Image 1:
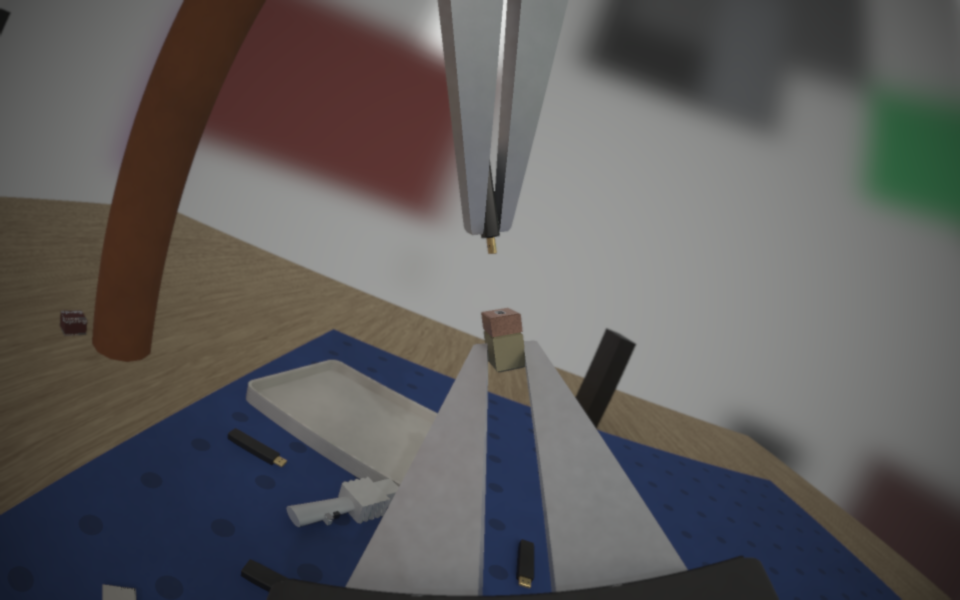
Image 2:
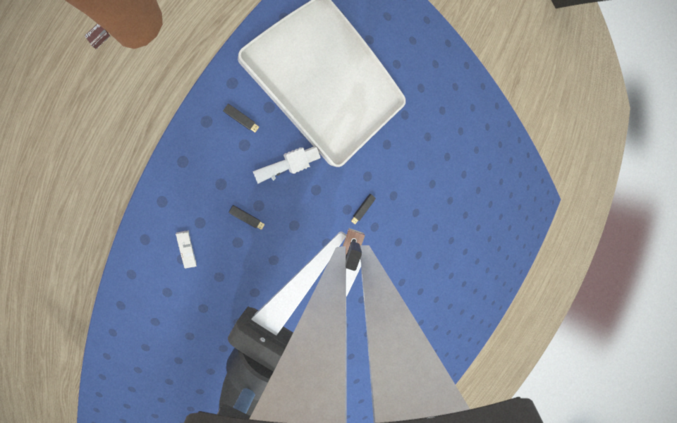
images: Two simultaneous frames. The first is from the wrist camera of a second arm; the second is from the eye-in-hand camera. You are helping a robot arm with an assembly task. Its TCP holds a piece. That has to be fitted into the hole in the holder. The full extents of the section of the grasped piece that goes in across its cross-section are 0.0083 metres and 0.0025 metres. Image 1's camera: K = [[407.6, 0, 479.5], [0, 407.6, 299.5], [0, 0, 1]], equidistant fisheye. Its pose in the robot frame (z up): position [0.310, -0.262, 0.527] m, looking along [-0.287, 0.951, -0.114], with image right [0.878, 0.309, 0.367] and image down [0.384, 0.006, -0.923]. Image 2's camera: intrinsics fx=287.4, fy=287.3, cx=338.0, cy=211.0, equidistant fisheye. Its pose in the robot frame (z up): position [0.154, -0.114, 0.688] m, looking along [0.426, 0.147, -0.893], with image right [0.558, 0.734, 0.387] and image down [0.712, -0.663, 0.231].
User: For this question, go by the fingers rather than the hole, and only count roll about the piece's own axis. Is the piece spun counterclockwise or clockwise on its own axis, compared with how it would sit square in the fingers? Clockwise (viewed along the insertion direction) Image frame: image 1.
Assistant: Clockwise
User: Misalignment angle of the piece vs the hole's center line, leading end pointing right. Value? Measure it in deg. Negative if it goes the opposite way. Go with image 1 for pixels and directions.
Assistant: 0
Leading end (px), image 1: (492, 253)
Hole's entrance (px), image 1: (499, 312)
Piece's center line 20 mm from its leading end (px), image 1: (486, 207)
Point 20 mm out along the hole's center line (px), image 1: (494, 266)
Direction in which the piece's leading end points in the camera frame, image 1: [0.13, 0.98, 0.14]
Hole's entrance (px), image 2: (352, 244)
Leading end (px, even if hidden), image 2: (352, 248)
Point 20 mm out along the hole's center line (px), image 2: (353, 247)
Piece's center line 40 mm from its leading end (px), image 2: (353, 258)
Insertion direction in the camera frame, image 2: [0.04, 0.00, 1.00]
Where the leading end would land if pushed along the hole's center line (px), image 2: (352, 244)
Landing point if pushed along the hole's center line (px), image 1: (499, 312)
